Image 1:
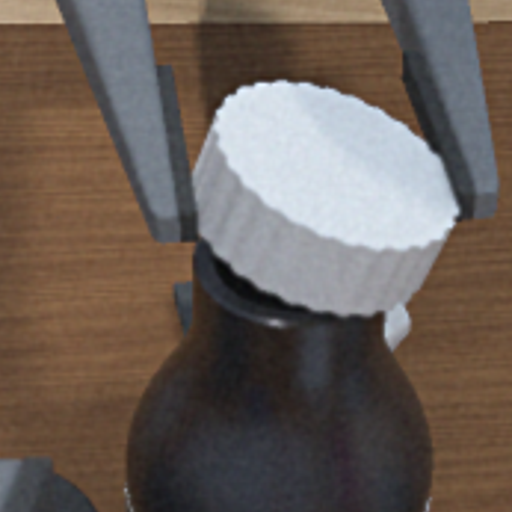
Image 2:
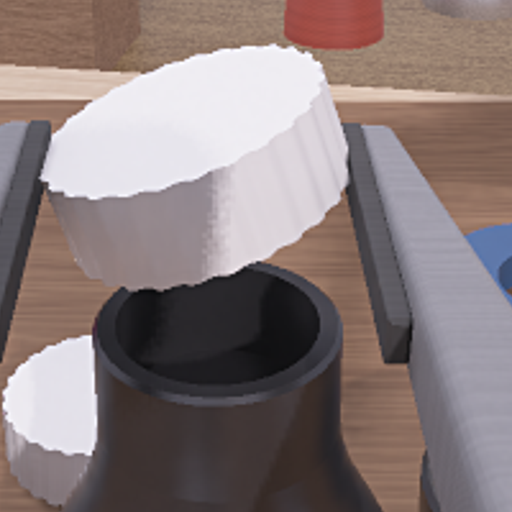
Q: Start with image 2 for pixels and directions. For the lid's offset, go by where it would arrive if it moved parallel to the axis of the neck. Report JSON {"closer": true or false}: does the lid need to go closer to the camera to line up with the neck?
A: {"closer": true}
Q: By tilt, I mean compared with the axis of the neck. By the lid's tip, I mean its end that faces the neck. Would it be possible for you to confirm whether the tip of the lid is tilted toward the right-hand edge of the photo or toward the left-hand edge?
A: It is tilted toward the right-hand edge.
